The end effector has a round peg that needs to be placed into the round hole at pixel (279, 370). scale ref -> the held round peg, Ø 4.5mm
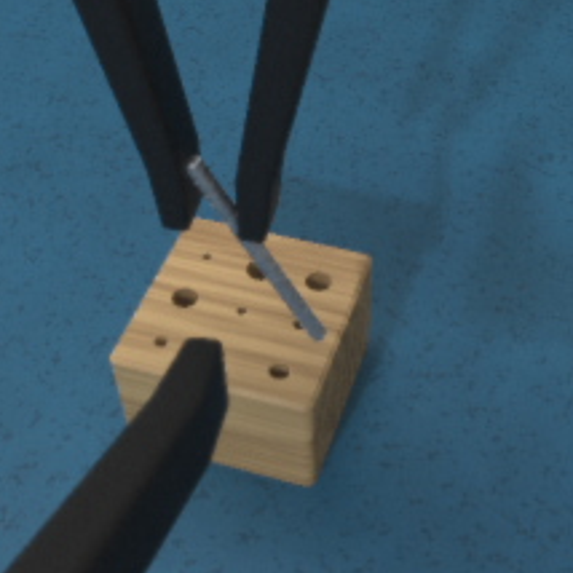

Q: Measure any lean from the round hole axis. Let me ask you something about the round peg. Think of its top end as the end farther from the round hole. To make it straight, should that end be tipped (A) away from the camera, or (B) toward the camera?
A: B
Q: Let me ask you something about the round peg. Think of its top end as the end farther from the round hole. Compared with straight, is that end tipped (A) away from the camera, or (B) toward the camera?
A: A
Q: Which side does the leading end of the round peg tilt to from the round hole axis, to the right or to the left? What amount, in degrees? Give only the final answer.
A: Right, 27°
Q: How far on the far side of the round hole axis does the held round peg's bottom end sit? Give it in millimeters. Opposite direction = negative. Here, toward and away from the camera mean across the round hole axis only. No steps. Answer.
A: -3
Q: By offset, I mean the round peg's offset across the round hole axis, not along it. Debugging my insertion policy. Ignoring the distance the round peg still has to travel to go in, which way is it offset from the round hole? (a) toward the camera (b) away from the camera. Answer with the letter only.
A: a
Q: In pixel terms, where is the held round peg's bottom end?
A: (319, 336)
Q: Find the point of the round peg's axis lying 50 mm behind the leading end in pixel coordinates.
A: (220, 201)
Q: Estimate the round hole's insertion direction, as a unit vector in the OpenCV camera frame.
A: [-0.01, 0.63, 0.77]
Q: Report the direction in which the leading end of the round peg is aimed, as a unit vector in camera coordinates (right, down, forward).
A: [0.45, 0.61, 0.66]
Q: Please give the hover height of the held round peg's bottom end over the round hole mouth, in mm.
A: 17 mm
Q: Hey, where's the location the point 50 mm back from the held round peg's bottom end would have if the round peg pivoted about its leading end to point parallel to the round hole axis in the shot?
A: (317, 191)
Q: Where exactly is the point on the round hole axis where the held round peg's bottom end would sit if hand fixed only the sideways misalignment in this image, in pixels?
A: (277, 330)
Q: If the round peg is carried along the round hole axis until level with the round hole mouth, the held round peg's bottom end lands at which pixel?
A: (320, 376)
